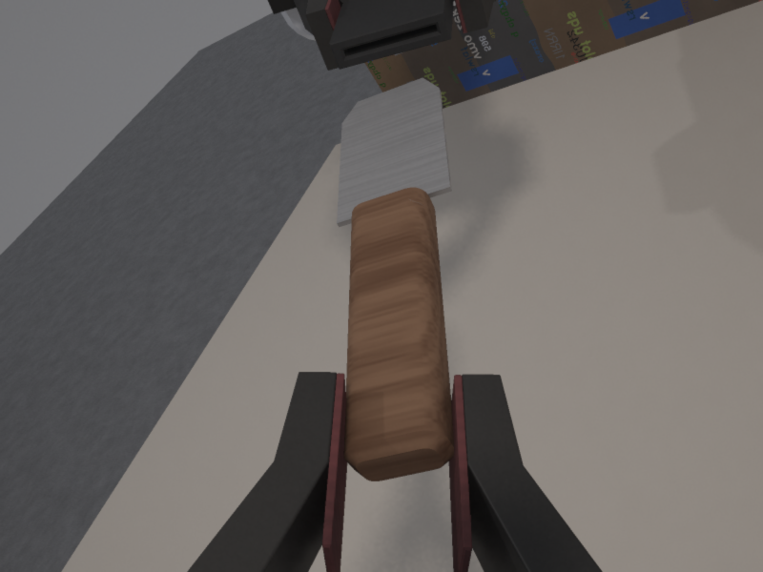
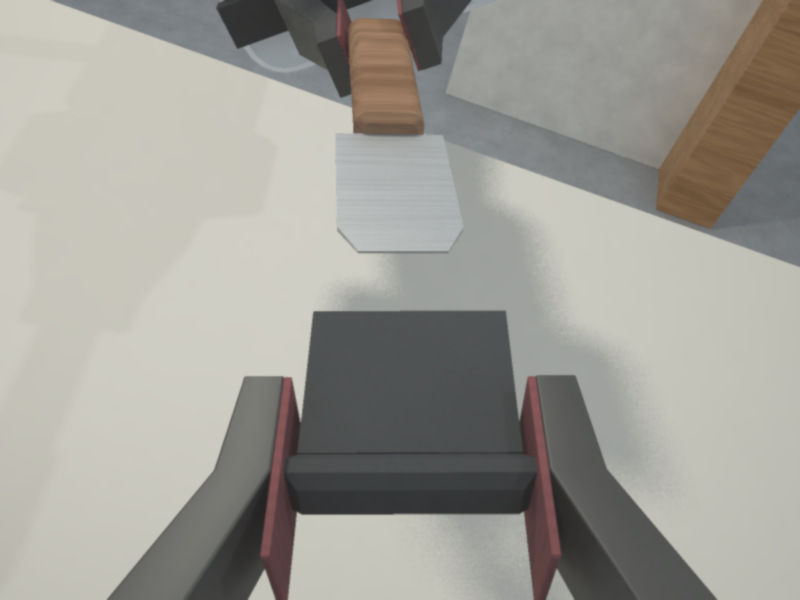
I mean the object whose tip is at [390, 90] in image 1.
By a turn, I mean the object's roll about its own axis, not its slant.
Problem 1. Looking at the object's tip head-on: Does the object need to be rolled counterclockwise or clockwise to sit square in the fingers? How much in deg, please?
Counterclockwise, 22°

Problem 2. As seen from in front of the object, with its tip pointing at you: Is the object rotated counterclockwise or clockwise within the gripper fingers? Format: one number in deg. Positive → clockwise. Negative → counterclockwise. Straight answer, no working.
22

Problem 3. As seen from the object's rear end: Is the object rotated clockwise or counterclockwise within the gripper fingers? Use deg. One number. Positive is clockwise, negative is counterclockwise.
-22
